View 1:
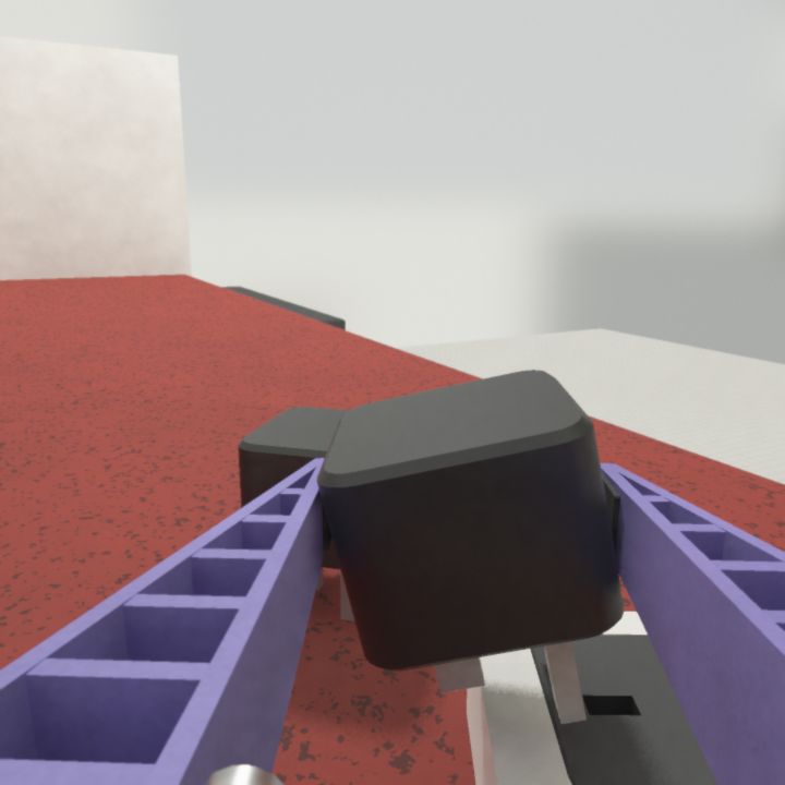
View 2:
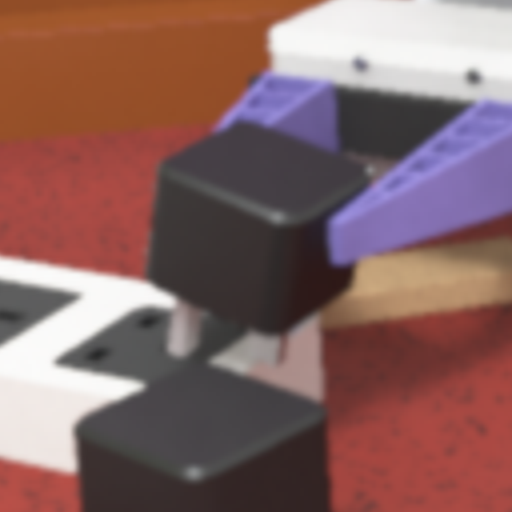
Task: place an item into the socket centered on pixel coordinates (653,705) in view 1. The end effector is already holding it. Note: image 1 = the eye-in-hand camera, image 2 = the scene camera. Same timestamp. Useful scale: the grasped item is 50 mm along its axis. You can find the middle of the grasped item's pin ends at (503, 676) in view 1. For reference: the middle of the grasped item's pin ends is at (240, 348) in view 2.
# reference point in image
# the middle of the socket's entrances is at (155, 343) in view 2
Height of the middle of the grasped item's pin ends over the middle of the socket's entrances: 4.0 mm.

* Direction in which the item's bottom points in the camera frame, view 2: [-0.17, 0.89, 0.43]
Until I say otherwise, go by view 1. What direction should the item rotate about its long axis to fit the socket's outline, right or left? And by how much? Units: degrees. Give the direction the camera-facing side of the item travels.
1.4° right
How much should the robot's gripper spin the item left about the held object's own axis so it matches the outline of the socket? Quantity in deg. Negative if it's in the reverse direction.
-1.4
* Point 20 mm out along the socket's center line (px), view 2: (149, 269)
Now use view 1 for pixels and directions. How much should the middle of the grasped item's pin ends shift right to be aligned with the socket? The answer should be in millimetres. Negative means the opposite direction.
26
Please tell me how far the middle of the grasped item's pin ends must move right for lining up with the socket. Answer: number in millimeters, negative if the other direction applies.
26
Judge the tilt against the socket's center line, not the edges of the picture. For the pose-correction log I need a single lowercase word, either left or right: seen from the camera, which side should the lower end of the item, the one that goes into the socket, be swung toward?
left
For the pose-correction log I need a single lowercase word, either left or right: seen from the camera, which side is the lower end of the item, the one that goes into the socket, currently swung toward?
right
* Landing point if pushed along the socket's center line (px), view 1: (502, 696)
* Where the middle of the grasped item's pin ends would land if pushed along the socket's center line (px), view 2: (241, 363)
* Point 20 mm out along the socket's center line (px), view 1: (665, 605)
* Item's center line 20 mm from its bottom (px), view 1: (482, 577)
